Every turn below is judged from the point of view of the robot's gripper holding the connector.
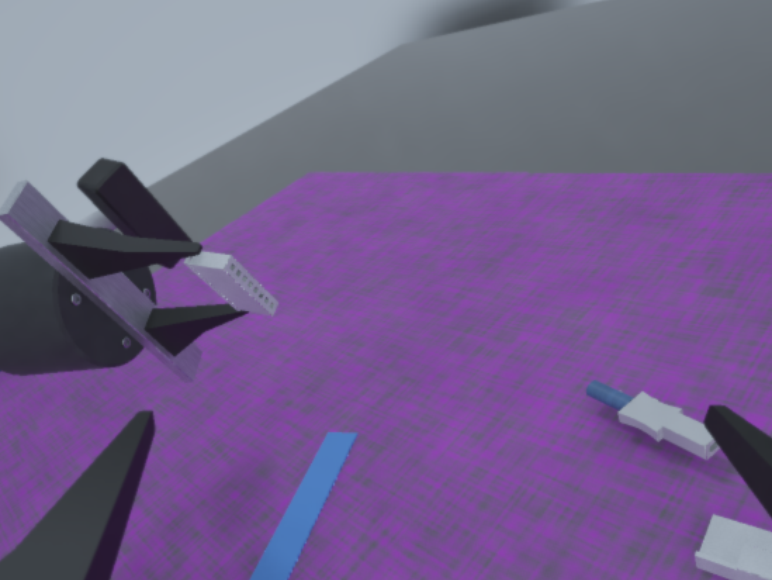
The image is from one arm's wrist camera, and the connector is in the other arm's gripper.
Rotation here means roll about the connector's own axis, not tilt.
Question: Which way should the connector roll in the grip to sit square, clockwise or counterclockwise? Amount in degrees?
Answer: Counterclockwise, 5 degrees
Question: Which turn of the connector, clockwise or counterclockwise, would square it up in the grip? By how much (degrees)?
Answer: Counterclockwise, 5 degrees
